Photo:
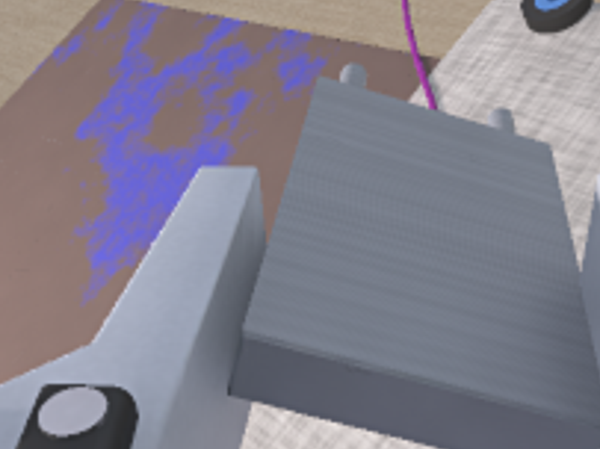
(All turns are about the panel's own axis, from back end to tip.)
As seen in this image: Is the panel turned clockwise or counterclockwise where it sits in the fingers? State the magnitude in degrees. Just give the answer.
clockwise, 17°

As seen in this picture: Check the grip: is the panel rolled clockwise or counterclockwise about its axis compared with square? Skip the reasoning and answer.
clockwise

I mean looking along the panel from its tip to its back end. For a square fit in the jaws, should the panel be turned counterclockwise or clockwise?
clockwise

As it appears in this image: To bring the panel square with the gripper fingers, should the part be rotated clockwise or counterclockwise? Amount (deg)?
counterclockwise, 17°
